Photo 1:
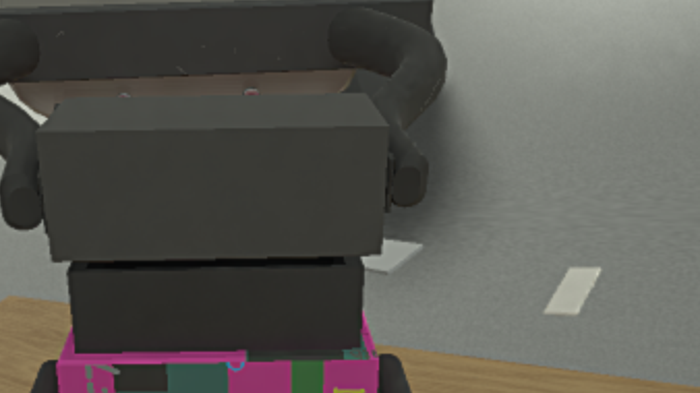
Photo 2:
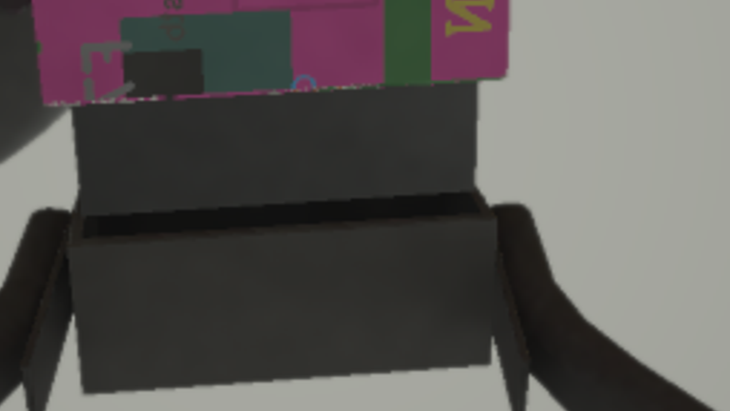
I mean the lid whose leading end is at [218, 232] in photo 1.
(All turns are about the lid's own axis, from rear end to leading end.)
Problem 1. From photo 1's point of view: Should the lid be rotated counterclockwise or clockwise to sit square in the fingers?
counterclockwise
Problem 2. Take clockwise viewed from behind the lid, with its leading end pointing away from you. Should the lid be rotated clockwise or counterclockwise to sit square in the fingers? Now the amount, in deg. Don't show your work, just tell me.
counterclockwise, 5.9°
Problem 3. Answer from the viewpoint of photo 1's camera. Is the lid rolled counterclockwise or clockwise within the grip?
clockwise
